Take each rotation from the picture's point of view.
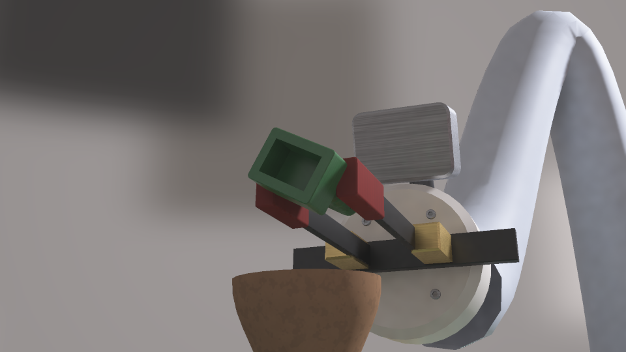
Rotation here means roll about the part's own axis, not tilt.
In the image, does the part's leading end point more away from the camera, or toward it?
Toward
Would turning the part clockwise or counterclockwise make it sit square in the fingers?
Counterclockwise
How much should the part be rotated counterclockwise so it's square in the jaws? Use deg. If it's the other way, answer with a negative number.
29
